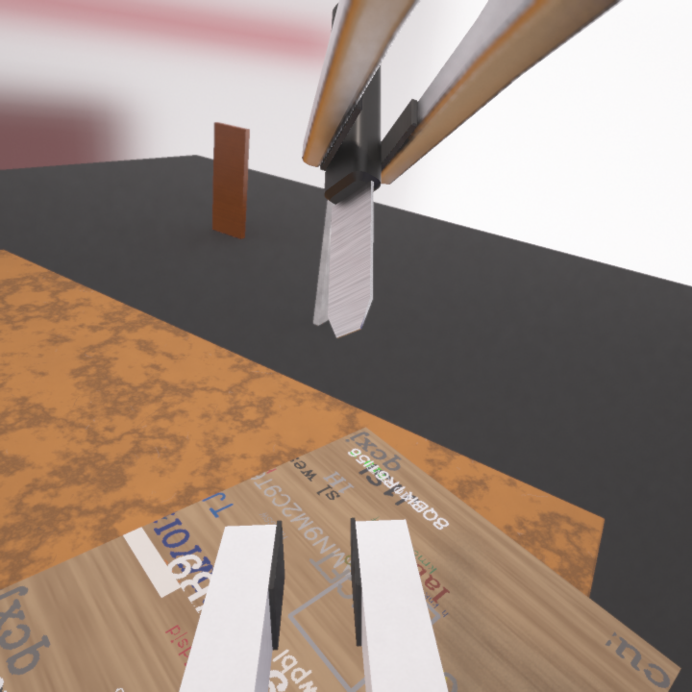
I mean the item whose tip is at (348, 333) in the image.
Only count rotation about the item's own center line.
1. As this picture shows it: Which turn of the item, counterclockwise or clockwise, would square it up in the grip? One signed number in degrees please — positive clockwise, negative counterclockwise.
-19
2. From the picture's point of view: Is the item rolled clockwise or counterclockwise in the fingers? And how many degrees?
clockwise, 19 degrees
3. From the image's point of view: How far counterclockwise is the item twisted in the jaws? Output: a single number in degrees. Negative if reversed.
-19
